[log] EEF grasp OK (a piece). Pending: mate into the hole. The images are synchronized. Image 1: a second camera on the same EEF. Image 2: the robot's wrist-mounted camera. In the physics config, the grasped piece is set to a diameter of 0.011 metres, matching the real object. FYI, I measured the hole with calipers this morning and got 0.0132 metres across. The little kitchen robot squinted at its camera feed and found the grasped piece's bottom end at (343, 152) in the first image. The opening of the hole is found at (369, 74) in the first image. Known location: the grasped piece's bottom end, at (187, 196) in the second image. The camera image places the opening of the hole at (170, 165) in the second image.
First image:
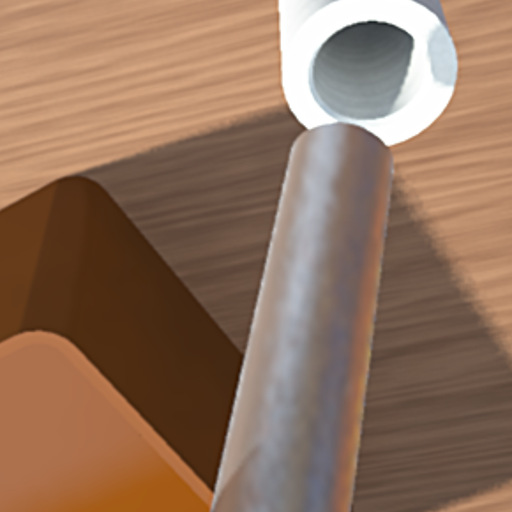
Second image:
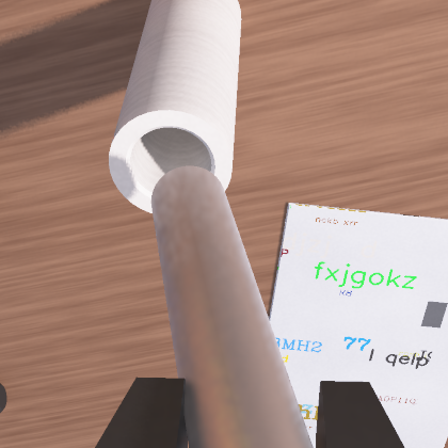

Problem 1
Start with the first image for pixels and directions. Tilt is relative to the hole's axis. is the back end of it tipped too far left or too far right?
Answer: left
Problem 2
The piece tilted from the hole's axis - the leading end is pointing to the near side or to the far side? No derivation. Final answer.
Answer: near side
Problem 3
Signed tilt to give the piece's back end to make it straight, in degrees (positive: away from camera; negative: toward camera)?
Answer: -8°
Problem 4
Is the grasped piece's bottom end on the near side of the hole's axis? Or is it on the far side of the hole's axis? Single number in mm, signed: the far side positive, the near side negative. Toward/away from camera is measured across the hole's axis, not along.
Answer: +1.7
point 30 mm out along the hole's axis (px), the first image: (397, 229)
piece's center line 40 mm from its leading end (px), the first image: (287, 475)
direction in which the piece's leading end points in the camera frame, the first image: [0.18, -0.69, 0.70]
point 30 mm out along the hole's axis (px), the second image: (151, 279)
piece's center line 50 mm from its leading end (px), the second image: (235, 389)
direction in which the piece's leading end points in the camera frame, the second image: [-0.16, -0.44, 0.88]
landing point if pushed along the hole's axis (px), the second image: (193, 153)
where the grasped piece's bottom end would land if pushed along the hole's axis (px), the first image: (336, 92)
